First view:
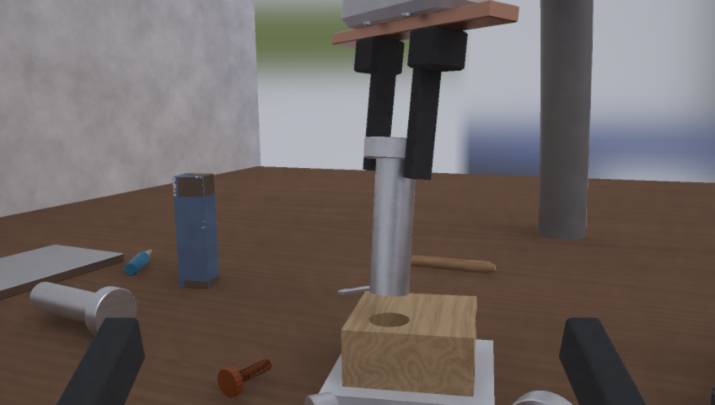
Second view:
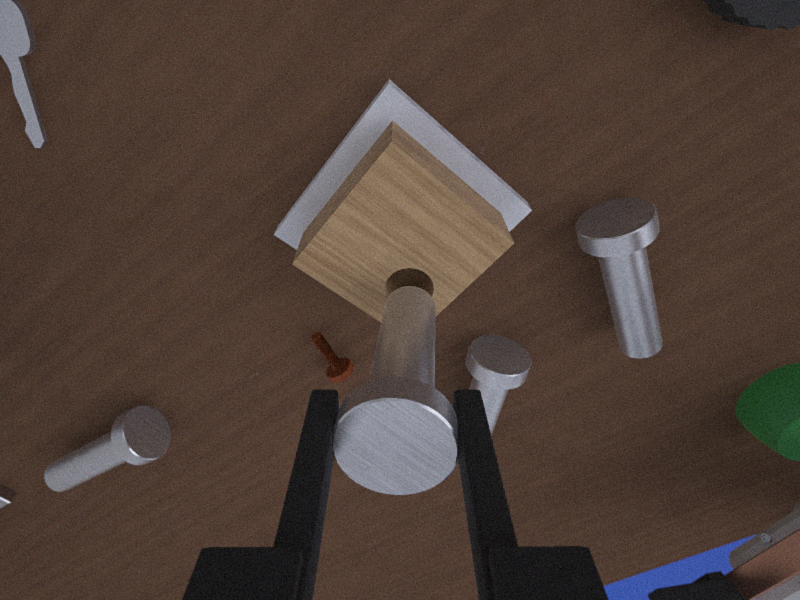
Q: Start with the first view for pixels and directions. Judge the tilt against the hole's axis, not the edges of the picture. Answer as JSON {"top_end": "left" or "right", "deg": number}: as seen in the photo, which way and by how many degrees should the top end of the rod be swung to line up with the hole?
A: {"top_end": "left", "deg": 3.5}
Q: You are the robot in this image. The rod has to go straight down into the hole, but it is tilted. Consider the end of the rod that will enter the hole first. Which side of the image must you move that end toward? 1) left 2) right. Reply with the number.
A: 2
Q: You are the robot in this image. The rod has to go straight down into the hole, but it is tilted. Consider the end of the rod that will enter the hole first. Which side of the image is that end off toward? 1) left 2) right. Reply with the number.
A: 1
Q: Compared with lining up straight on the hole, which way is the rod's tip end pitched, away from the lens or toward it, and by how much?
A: Toward the lens, 7.1°
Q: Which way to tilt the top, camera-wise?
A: Toward the camera.
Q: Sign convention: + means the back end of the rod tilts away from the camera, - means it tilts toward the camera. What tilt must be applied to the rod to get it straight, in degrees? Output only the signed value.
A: -7.1
